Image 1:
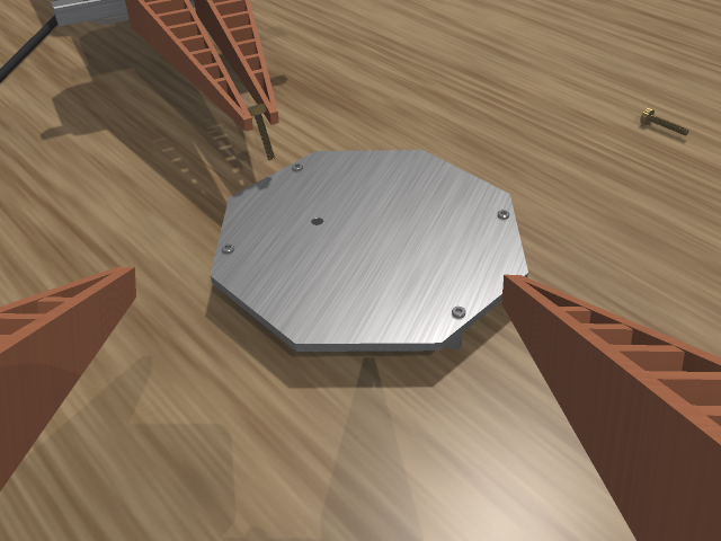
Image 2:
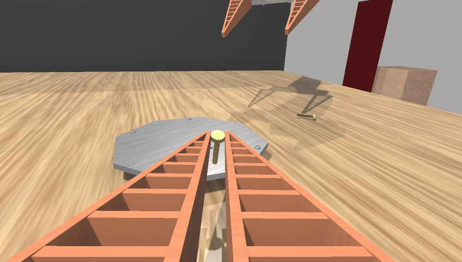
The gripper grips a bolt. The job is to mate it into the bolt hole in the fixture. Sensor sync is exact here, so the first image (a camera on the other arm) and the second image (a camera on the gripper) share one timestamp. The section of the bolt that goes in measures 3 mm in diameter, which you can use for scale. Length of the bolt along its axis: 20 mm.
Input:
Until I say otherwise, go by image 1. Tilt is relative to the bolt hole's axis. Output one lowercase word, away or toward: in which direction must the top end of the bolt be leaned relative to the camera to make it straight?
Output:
toward
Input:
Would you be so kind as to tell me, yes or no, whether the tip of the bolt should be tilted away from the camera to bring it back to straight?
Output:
Yes
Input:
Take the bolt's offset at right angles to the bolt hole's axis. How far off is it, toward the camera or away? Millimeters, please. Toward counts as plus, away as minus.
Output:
-31 mm
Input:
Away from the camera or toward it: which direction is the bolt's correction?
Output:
Toward the camera.
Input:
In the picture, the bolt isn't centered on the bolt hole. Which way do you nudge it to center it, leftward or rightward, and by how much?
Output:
Rightward, 14 mm
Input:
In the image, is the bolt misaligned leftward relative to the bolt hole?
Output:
Yes
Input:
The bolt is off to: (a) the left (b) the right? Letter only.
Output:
a
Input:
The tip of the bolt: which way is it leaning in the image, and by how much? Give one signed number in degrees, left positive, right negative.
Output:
-10°
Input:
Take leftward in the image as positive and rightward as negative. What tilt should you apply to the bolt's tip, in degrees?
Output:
10°
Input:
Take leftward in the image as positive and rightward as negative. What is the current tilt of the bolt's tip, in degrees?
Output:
-10°
